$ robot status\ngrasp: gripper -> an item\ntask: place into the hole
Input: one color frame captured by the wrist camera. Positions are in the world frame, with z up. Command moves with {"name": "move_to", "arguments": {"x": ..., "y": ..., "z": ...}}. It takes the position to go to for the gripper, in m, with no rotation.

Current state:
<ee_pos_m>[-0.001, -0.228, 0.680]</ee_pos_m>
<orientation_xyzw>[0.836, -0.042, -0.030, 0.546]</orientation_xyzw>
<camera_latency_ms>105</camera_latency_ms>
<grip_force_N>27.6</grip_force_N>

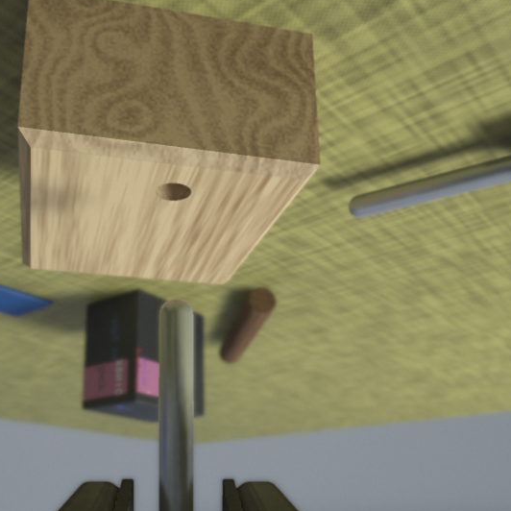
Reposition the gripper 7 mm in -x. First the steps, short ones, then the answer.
Now at [-0.001, -0.228, 0.680]
Move by [-0.007, 0.000, 0.000]
x: -0.001 - 0.007 = -0.008
y: -0.228 + 0.000 = -0.228
z: 0.680 + 0.000 = 0.680
So: {"name": "move_to", "arguments": {"x": -0.008, "y": -0.228, "z": 0.680}}
